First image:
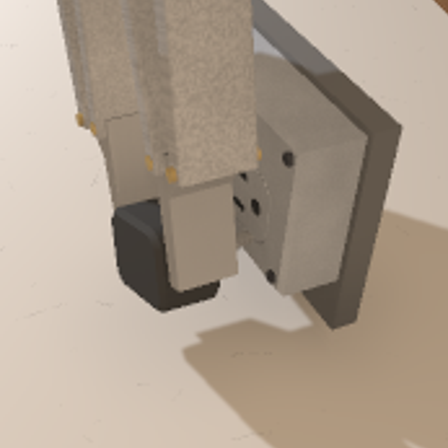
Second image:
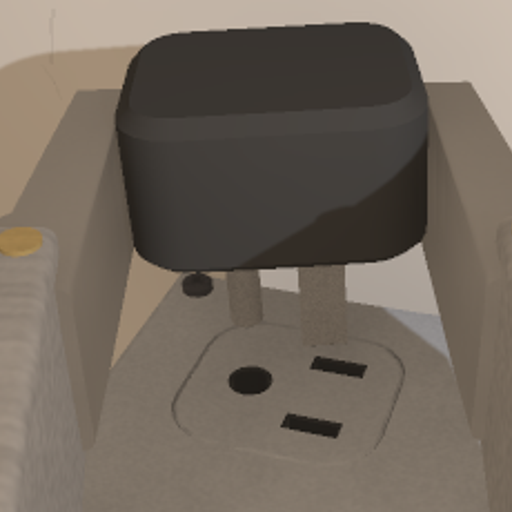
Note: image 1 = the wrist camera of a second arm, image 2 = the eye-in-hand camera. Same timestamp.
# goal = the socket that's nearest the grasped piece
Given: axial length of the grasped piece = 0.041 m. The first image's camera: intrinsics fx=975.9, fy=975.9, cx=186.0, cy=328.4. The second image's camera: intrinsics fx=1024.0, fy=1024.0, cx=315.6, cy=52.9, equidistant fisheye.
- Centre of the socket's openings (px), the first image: [247, 197]
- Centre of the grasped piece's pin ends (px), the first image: [241, 232]
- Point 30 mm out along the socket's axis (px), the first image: [167, 218]
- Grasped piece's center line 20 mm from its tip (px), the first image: [190, 245]
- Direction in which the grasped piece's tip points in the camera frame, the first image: [0.89, -0.27, 0.37]
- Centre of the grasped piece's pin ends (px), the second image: [287, 317]
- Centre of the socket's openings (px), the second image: [290, 388]
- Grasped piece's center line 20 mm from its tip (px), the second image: [279, 203]
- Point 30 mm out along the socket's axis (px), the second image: [282, 205]
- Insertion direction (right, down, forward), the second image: [0.02, 0.92, 0.39]
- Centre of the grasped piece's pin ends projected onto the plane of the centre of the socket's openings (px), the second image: [288, 335]
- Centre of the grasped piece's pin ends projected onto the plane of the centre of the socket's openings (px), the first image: [250, 229]
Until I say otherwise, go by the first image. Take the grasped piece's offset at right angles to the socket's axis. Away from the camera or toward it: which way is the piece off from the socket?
away
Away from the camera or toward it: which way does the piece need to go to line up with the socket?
toward
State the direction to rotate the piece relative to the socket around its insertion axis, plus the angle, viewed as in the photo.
clockwise, 20.0°
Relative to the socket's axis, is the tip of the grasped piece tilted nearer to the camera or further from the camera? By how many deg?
1.9 degrees further
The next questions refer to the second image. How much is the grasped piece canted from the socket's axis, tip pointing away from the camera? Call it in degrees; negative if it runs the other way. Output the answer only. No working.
1.3
